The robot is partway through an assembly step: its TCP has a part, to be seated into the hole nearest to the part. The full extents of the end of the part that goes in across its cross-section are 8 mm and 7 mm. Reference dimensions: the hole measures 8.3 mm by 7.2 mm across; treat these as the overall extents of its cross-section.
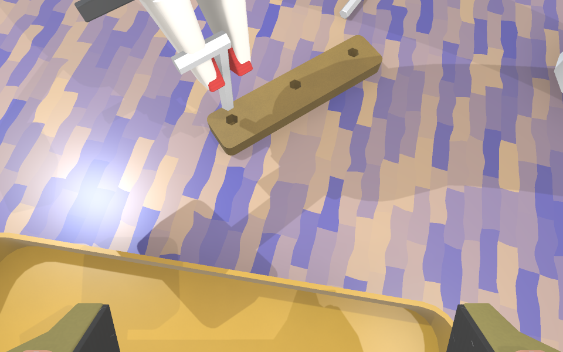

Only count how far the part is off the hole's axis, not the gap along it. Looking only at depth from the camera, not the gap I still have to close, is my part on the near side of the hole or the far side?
It's on the far side.

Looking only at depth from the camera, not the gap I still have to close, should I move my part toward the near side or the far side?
Toward the near side.

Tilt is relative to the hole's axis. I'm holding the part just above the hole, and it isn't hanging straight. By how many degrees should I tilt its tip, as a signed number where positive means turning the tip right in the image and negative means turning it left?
2°

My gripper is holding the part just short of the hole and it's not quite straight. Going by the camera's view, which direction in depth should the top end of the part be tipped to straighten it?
Away from the camera
